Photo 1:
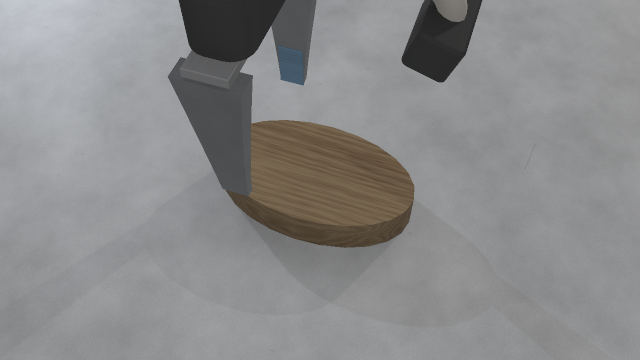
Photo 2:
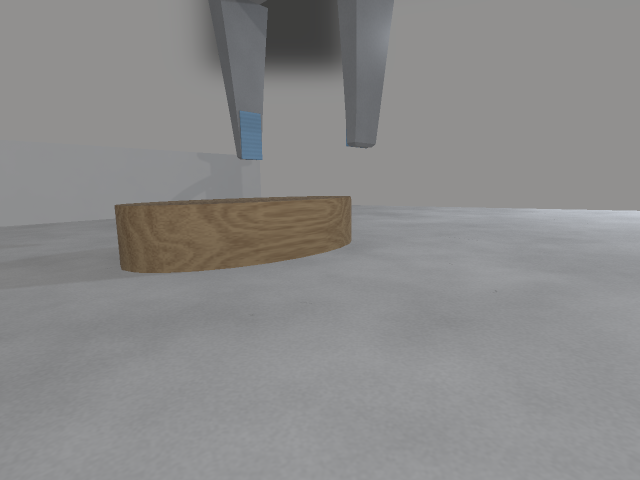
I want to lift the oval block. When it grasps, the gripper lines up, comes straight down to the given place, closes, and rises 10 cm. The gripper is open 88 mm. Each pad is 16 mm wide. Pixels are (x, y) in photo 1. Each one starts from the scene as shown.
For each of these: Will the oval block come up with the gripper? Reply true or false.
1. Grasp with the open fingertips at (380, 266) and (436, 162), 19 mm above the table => false
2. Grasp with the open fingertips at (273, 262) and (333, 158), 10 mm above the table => false
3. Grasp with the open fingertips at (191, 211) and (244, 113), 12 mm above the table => false
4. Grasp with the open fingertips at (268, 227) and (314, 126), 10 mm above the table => true
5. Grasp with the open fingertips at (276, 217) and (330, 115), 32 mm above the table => false
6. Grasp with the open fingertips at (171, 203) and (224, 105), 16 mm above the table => false
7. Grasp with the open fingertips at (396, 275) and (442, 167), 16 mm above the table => false
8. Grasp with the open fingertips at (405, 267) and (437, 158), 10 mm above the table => false
